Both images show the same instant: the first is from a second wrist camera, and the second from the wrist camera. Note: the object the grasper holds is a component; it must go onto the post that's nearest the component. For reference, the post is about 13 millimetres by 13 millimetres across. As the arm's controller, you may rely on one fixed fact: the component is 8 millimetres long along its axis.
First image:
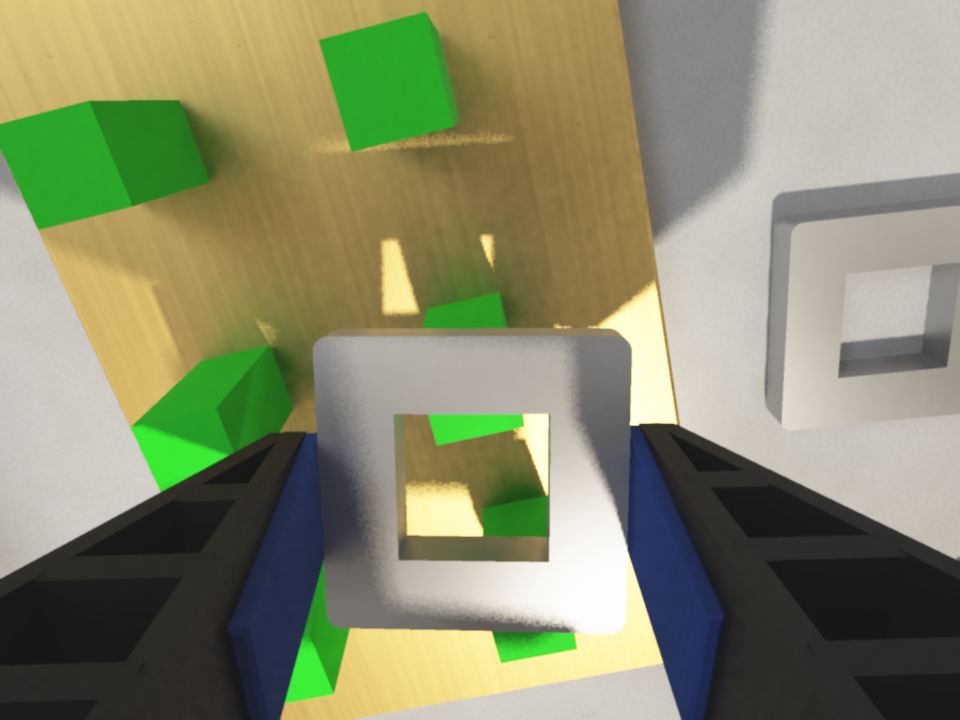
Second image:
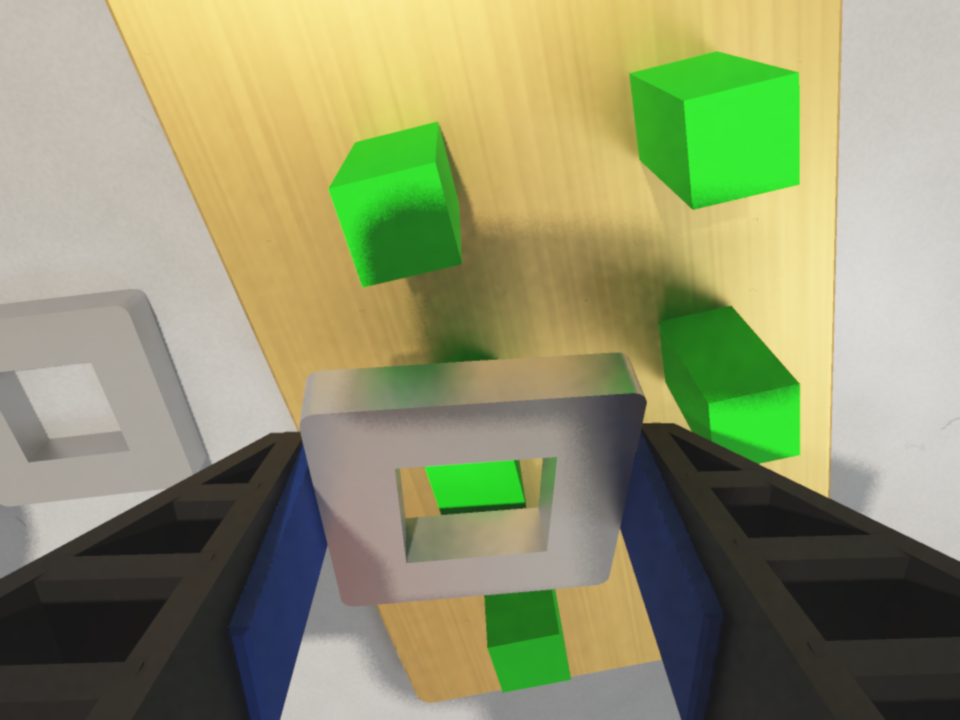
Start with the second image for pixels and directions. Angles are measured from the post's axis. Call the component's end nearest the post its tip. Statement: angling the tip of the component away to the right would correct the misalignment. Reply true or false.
true

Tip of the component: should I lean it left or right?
Right.

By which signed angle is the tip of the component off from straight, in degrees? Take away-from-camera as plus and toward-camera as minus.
-11°

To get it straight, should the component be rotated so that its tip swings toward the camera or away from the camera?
Away from the camera

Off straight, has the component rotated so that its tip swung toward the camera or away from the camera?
Toward the camera

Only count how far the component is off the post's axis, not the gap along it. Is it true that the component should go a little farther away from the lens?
Yes

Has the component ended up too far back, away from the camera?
No

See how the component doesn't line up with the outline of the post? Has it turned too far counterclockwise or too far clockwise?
clockwise

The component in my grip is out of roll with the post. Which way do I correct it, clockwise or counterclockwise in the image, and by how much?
Counterclockwise, by 12°.

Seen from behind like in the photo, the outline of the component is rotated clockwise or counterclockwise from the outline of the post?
clockwise
